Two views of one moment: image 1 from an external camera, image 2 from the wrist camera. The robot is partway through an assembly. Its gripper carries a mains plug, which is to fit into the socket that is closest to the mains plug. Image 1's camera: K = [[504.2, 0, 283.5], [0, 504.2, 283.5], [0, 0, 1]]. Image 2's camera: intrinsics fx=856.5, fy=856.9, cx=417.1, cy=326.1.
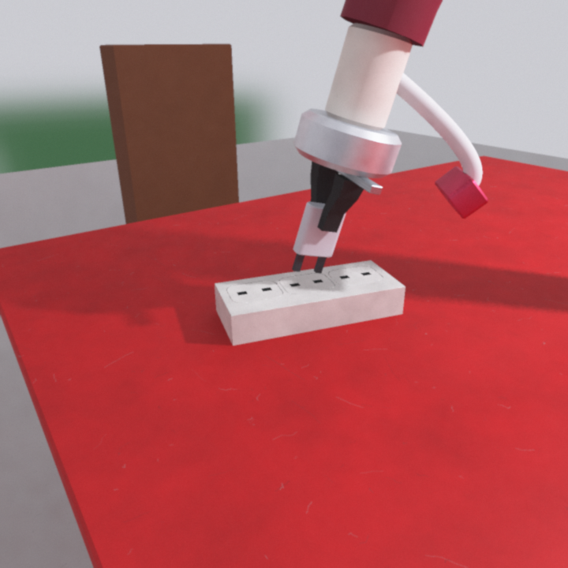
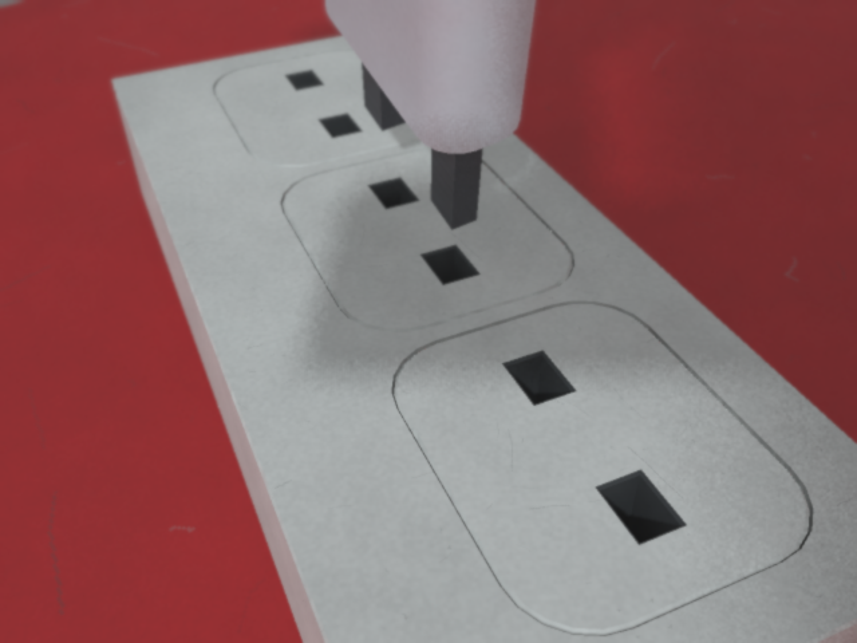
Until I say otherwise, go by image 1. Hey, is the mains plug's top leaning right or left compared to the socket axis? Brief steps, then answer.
Tip at [306, 271]
30 mm back along its center line: [316, 240]
If it were straight, that would be at [307, 239]
The difference has a component of 9.3 px right
At about 1.16 px/mm, that's 9.3 / 1.16 = 8.0 mm
Its top leans asin(8.0 / 30) = 15° that way, so its tip points left
Answer: right

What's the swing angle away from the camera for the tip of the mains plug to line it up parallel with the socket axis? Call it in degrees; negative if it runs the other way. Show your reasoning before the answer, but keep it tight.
If it were straight, the mains plug would be seen about 66° from end-on
It's seen about 68° from end-on
Its top leans 68 - 66 = 2° farther from the camera, so its tip points closer to the camera
Answer: 2

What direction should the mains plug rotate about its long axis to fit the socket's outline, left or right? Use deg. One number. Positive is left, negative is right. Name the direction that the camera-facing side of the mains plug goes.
4
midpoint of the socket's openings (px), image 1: [306, 283]
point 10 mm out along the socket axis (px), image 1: [306, 272]
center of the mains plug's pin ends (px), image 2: [417, 162]
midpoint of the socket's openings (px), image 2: [419, 226]
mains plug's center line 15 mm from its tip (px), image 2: [417, 81]
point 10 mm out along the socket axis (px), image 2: [418, 170]
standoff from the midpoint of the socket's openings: 11.3 mm
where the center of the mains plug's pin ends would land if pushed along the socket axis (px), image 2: [419, 226]
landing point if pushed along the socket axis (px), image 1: [306, 283]
